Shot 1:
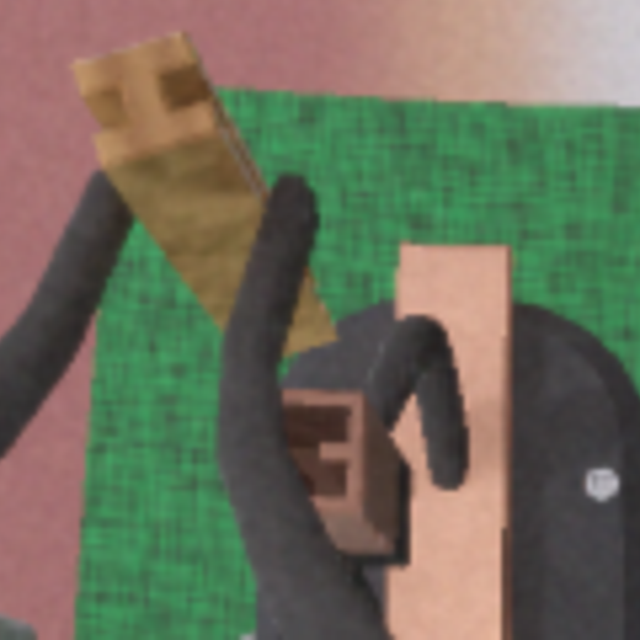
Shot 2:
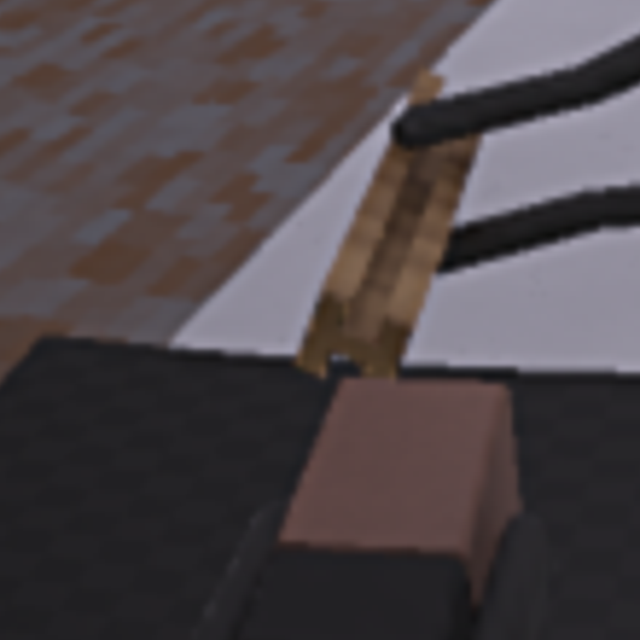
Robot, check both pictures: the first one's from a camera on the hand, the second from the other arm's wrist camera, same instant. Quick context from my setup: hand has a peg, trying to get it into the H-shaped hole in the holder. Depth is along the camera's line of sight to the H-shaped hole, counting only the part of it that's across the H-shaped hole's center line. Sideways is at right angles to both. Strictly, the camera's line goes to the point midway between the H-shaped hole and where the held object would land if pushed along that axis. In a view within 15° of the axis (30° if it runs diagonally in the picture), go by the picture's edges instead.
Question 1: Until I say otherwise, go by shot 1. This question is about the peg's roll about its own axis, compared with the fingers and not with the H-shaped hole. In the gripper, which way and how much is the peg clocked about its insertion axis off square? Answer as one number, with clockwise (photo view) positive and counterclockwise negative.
-23°

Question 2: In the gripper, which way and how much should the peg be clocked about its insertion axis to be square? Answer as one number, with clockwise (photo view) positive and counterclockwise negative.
23°

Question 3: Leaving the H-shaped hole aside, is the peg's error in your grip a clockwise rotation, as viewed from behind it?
No

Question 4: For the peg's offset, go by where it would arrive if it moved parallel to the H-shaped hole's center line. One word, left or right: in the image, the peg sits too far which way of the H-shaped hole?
right

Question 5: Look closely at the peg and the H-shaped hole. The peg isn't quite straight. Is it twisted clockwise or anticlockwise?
anticlockwise

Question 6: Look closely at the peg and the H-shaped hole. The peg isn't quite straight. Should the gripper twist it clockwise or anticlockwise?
clockwise

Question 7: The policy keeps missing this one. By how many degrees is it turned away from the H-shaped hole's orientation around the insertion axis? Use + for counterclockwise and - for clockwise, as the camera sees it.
23°

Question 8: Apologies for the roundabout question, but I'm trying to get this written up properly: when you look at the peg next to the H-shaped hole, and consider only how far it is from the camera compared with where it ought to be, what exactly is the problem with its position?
It's too far from the camera

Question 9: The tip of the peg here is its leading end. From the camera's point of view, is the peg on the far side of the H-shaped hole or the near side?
The far side

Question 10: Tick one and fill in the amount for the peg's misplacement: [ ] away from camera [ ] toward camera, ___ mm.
Away from camera, 5.9 mm
